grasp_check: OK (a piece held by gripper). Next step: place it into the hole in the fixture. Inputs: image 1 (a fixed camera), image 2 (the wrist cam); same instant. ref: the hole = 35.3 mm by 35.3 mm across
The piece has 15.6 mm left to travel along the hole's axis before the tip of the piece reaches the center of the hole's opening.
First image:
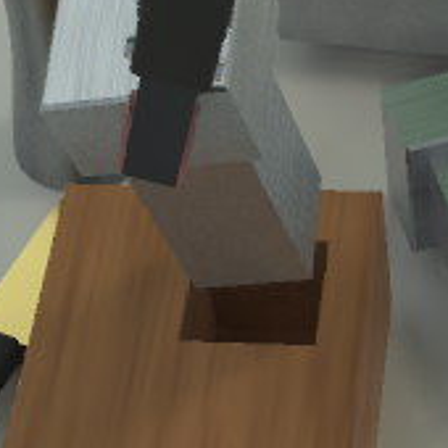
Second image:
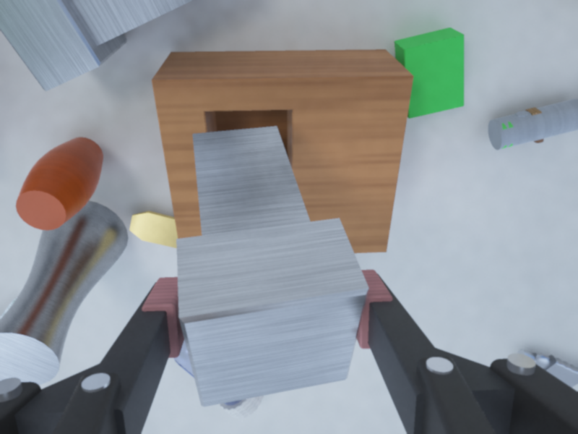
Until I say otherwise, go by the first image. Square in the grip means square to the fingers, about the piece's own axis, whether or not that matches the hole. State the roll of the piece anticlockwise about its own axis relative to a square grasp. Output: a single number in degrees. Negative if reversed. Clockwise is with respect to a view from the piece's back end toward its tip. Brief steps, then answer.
Across its tip, its midline runs from (207, 239) to (313, 230)
Square in the fingers, that would run from (207, 240) to (313, 229)
So it's rolled about 1° clockwise
So: -1
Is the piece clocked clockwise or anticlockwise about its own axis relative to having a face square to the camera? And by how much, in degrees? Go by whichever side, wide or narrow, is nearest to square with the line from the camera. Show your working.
Across its tip, its midline runs from (207, 239) to (313, 230)
Square to the camera, that would run from (211, 261) to (309, 208)
So it's rolled about 29° clockwise
So: 29° clockwise
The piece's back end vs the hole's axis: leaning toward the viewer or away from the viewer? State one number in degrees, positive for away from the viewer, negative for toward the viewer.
-6
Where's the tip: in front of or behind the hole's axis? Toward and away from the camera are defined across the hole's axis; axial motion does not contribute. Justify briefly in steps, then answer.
The first image: tip at (260, 235), hole at (255, 289)
The second image: tip at (237, 162), hole at (250, 151)
Let g be the gap along the axis, d the offset away from the first image's camera, and s the offset to the right in the first image
s ≈ 3.7 mm
In the first image it looks 13.5 mm out along the axis: 0.66 g + 0.75 d = 13.5
In the second image it looks -5.2 mm across the axis (right is positive): -0.95 d - 0.32 s = -5.2
Solving: g = 15.7 mm, d = 4.2 mm
So: behind
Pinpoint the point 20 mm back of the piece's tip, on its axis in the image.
(235, 190)
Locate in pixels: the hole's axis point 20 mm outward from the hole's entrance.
(246, 237)
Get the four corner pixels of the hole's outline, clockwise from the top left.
(198, 237), (328, 241), (314, 344), (179, 339)
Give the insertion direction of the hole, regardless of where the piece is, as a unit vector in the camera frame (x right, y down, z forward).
[0.05, 0.54, 0.84]
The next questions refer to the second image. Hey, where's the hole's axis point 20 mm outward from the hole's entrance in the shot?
(250, 173)
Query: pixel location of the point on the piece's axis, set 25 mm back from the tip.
(245, 204)
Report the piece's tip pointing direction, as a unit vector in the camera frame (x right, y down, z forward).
[-0.21, -0.67, 0.71]
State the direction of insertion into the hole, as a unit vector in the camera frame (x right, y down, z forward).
[-0.06, -0.55, 0.84]
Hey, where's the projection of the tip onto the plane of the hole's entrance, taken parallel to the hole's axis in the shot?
(238, 145)
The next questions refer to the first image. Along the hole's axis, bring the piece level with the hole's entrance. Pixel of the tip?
(267, 275)
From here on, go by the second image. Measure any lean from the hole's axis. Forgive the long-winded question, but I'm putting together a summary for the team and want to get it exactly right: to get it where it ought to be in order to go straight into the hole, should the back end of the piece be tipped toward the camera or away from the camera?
Toward
